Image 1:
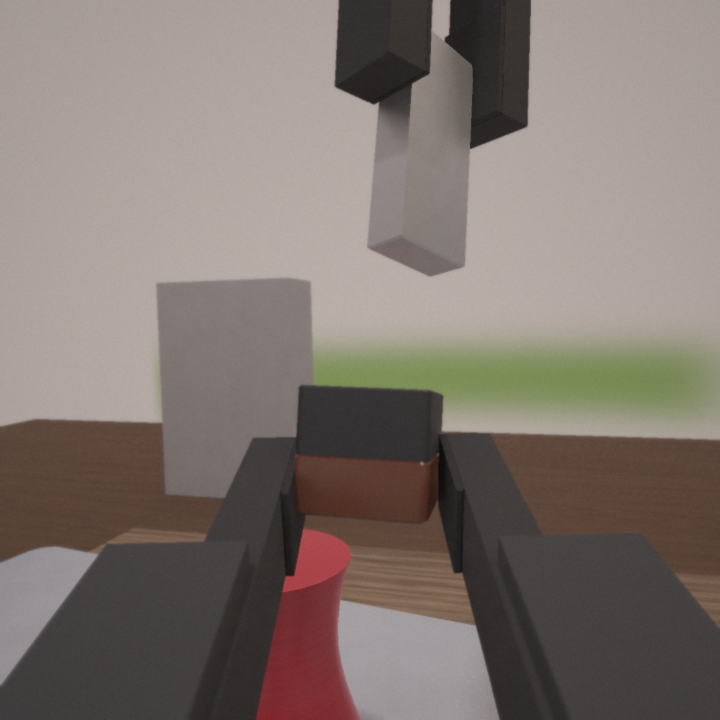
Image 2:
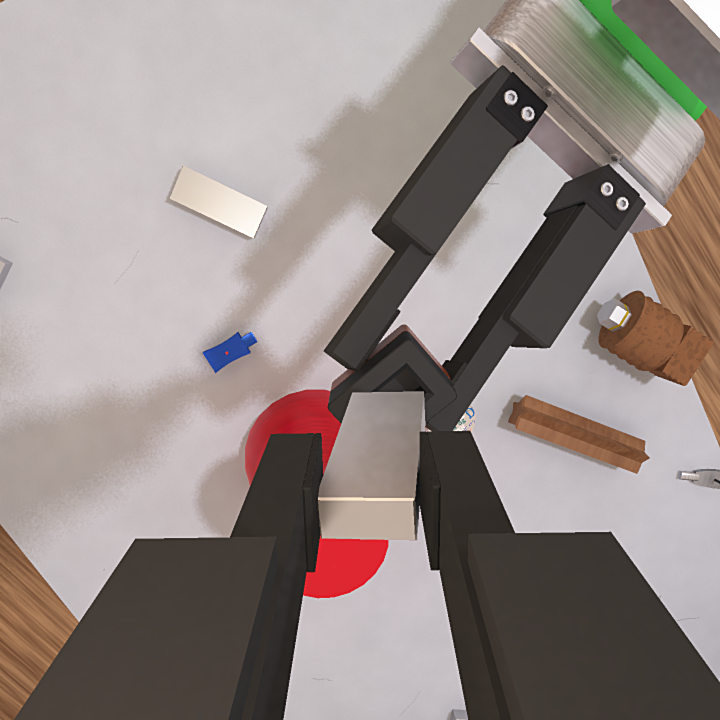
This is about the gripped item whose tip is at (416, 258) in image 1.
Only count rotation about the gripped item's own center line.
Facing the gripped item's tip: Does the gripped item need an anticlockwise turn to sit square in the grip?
yes

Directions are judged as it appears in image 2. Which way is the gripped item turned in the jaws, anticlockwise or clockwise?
anticlockwise

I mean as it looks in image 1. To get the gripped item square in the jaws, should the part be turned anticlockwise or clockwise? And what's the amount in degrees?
3° anticlockwise
